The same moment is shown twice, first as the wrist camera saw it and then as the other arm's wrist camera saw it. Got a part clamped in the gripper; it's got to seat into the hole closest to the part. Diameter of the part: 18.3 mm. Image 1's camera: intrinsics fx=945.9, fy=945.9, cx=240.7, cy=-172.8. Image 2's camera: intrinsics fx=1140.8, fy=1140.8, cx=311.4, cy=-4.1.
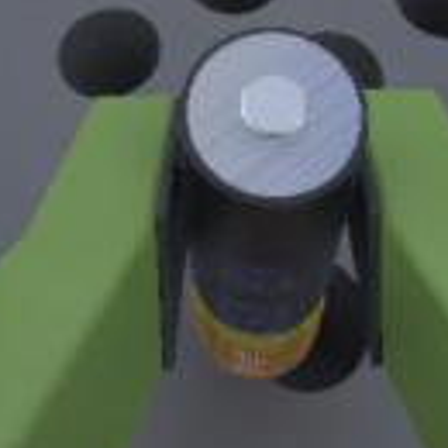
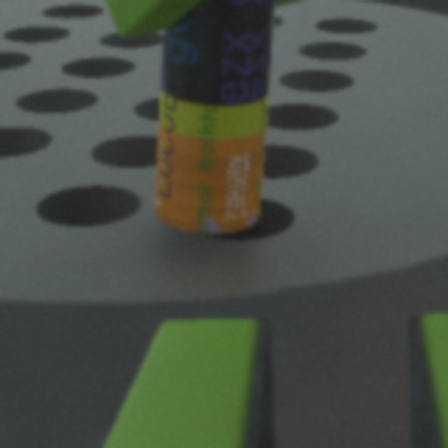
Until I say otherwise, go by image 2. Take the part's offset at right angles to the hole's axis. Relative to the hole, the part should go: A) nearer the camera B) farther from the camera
B
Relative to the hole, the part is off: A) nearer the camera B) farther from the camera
A
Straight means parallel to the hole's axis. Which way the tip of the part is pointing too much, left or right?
It points too much to the left.
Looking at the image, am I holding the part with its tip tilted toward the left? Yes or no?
Yes
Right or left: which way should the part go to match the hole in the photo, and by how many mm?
Right, 6.1 mm
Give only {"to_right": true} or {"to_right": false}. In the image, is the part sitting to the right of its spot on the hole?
{"to_right": false}
